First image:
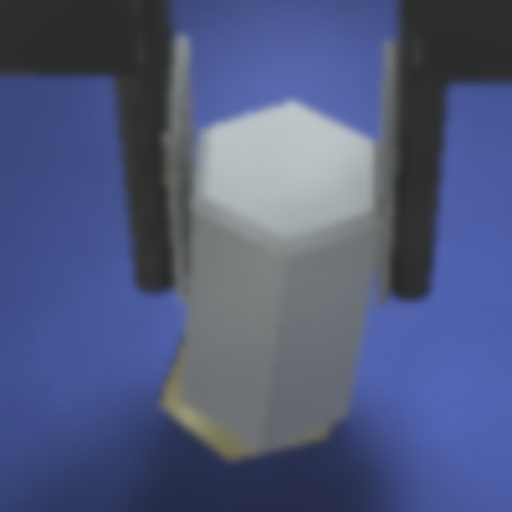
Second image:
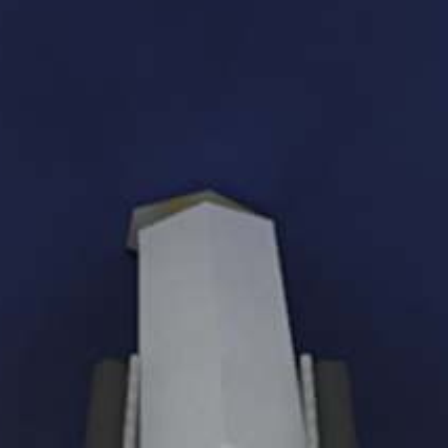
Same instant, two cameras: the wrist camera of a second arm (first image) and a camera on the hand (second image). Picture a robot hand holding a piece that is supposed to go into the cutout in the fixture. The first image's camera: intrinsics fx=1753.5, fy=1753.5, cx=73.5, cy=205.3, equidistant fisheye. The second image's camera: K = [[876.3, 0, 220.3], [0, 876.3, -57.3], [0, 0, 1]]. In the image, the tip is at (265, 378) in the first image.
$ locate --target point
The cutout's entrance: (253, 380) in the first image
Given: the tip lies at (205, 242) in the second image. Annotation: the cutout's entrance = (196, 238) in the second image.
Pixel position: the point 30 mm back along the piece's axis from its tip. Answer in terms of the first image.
(289, 179)
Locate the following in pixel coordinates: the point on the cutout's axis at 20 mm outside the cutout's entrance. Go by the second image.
(197, 387)
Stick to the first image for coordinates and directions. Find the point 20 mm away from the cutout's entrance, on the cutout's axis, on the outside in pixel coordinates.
(256, 255)
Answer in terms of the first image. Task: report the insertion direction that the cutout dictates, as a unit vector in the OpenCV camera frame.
[0.06, 0.68, 0.73]
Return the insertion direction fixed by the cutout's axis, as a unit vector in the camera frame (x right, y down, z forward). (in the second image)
[-0.03, -0.60, 0.80]
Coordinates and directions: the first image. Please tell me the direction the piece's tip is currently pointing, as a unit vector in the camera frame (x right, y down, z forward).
[0.01, 0.68, 0.73]
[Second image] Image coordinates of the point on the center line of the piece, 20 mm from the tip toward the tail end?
(217, 391)
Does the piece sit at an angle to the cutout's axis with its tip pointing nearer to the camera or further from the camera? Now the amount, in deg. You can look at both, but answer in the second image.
further, 1°
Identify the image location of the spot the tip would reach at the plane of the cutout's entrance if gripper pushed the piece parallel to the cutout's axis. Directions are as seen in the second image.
(205, 238)
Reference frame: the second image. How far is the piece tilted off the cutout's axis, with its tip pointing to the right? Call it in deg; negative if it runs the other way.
-3
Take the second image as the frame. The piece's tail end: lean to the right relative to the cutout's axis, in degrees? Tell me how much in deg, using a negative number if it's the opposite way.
3
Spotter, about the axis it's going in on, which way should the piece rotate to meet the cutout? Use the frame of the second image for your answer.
Clockwise
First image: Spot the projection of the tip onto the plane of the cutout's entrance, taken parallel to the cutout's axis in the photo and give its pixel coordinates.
(265, 381)
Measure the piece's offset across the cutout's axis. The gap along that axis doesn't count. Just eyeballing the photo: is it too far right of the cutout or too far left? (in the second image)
It's too far right.
